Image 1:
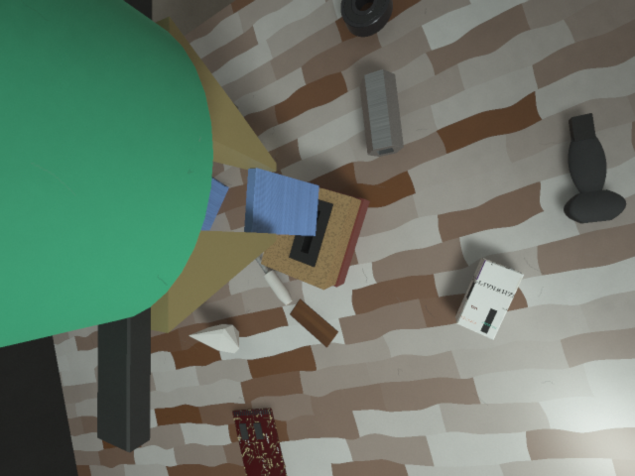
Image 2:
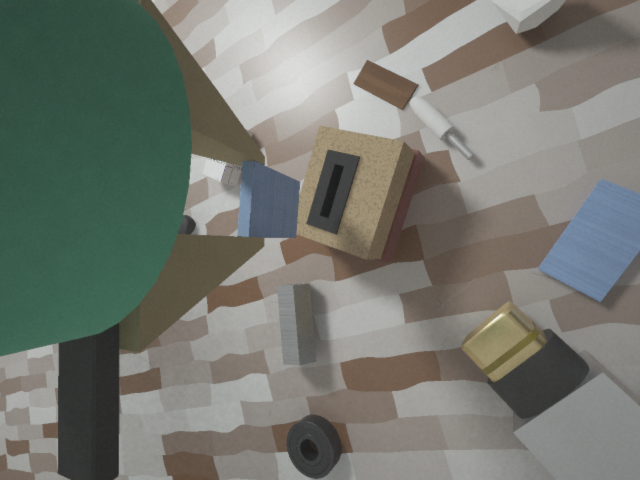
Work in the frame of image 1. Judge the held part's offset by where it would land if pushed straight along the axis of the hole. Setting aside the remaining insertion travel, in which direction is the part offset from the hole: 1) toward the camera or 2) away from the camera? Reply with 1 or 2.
1

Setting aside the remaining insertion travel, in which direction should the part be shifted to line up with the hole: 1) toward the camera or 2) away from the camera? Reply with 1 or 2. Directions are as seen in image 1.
2

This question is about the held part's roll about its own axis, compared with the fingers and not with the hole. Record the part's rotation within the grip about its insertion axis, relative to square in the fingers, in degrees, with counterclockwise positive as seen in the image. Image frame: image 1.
-4.7°

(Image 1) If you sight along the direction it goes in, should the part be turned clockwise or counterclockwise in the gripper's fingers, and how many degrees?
Counterclockwise, 4.7 degrees

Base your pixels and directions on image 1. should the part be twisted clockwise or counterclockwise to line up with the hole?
clockwise

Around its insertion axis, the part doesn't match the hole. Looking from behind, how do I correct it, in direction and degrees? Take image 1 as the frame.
Clockwise by 13.4°

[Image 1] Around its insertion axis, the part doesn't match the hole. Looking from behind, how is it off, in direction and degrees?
Counter-clockwise by 13.4°

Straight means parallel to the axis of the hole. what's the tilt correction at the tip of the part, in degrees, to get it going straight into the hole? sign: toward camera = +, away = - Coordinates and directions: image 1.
-11.1°

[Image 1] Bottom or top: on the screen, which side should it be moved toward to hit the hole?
bottom
